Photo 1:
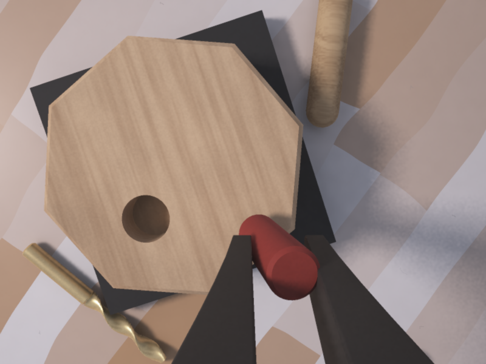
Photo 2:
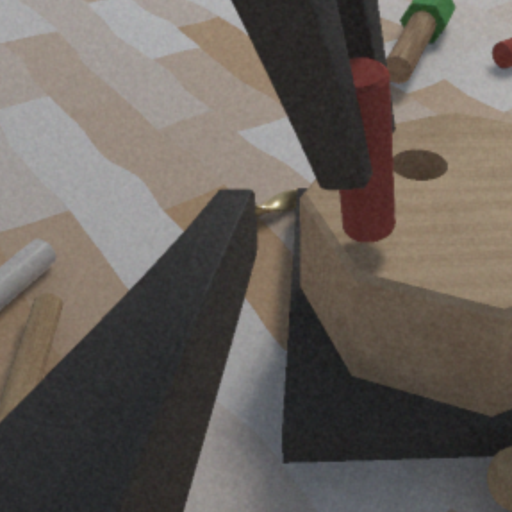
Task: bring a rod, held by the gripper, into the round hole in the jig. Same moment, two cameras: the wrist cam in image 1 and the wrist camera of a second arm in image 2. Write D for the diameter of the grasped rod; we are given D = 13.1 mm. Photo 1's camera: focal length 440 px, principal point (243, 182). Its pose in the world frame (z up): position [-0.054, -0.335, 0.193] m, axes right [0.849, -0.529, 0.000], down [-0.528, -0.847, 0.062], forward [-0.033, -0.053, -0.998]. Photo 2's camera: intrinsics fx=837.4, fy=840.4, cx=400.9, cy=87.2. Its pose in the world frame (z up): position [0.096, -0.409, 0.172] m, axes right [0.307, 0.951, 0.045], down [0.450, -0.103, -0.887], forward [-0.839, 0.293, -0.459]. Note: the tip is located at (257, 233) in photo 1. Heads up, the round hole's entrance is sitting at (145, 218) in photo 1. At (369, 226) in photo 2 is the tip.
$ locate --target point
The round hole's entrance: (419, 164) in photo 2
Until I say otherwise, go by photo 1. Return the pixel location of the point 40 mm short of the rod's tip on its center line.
(288, 267)

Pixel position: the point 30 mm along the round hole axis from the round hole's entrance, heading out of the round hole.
(121, 234)

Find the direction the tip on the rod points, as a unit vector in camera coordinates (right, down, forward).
[-0.15, -0.10, 0.98]

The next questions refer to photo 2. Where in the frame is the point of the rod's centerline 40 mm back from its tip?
(360, 93)

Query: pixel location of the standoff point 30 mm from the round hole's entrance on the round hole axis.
(425, 70)

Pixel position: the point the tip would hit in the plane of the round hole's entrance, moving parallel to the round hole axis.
(368, 241)

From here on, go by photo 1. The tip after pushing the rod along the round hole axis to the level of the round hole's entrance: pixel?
(257, 230)

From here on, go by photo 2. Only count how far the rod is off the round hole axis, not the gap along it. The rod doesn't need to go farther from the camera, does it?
Yes, it does.

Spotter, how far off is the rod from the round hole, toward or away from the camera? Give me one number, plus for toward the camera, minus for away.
+36 mm

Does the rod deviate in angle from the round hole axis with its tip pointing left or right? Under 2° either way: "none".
Right

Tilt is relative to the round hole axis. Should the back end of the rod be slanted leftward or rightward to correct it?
It should be slanted rightward.

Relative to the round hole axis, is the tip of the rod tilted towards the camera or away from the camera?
Away

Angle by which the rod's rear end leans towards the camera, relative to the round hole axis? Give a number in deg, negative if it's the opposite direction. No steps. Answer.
8
